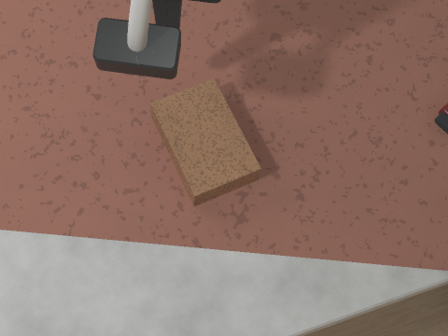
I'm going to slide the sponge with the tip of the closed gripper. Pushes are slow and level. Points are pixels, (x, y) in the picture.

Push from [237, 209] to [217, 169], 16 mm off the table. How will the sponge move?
It slides along with almost no turn.
